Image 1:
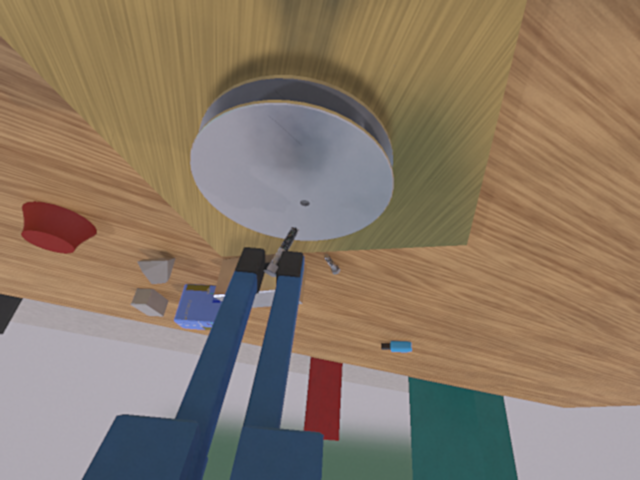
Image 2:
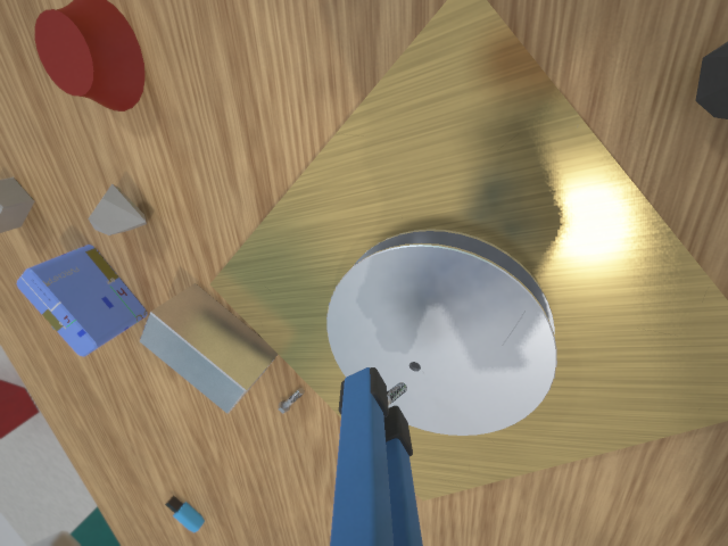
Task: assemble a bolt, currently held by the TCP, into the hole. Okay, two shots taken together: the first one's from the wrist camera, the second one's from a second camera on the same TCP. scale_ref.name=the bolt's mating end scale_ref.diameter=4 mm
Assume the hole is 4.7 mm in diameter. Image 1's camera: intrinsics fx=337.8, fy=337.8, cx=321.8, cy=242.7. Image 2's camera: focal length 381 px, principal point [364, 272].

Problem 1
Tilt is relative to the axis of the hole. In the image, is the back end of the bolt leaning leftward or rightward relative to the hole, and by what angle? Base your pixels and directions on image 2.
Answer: Leftward, 18°
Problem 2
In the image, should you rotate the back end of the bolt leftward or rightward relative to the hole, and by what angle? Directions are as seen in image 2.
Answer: Rightward, 18°
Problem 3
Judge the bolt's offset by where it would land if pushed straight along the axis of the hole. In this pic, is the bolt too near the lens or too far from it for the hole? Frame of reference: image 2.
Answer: Too near
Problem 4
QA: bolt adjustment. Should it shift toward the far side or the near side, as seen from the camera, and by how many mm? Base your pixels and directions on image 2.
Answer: Far side, 2.0 mm
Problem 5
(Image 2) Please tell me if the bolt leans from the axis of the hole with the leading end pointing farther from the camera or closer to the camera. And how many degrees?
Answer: Farther, 12°
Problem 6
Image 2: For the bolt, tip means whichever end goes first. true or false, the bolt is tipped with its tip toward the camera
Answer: false
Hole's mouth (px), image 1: [304, 203]
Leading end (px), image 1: [295, 228]
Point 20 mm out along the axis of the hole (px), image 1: [299, 240]
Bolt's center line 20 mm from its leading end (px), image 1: [273, 267]
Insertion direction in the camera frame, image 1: [0.08, -0.86, 0.51]
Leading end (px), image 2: [402, 387]
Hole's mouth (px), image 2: [414, 366]
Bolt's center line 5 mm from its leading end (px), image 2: [395, 392]
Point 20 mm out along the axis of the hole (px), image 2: [401, 403]
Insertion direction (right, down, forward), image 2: [0.35, -0.44, 0.83]
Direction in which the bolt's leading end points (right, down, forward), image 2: [0.57, -0.14, 0.81]
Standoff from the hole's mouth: 14.5 mm
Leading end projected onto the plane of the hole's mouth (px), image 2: [412, 361]
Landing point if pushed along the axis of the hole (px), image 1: [299, 202]
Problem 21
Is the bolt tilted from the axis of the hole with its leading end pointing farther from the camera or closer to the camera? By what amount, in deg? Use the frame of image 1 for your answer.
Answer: Closer, 8°
